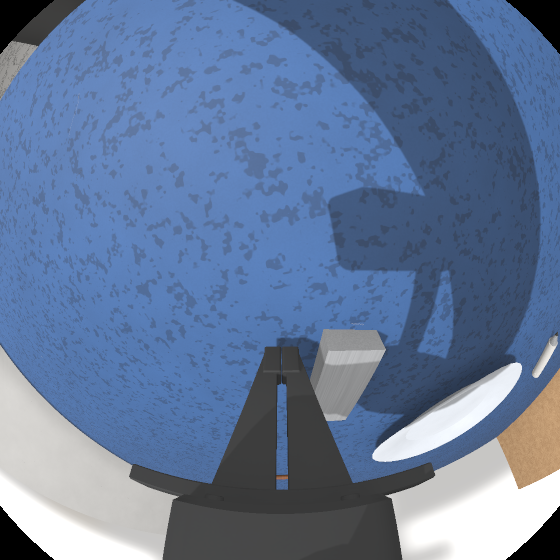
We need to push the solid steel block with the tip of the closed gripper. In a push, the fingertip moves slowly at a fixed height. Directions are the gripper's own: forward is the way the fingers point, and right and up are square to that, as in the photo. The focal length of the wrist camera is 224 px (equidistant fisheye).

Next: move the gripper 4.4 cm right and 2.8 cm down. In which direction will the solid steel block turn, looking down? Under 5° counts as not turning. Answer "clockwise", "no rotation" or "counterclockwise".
clockwise

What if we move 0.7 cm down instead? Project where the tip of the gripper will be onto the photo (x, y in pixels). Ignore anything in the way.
[281, 362]

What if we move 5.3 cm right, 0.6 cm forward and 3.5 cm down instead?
[365, 379]
